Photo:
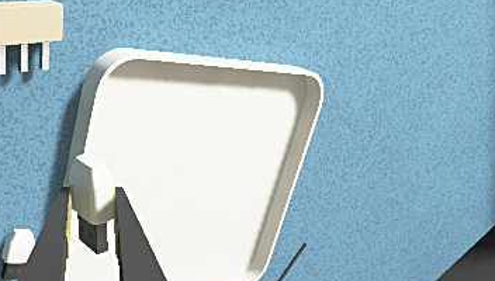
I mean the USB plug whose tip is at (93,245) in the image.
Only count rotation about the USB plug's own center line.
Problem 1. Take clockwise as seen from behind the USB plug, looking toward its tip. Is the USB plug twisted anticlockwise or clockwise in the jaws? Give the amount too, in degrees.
30 degrees anticlockwise

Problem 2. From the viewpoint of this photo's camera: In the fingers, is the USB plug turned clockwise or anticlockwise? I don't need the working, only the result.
Anticlockwise
